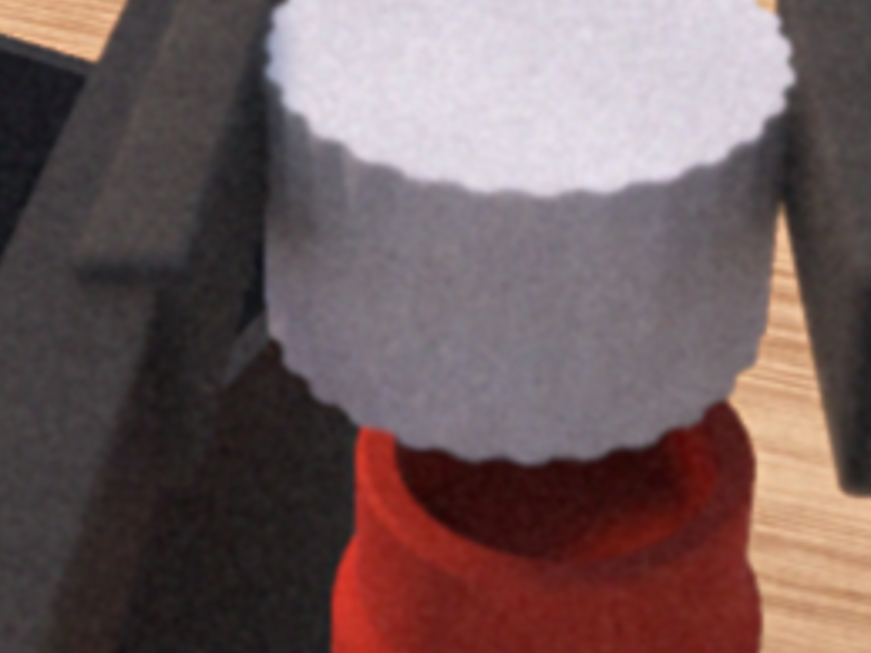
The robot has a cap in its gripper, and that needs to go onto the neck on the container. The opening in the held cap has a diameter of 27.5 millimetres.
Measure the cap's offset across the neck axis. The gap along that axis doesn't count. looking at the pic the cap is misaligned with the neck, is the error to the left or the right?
to the left
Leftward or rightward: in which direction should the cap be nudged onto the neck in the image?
Rightward
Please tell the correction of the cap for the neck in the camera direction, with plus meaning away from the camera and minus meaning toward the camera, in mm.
-1.8 mm
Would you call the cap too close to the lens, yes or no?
No
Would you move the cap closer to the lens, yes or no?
Yes
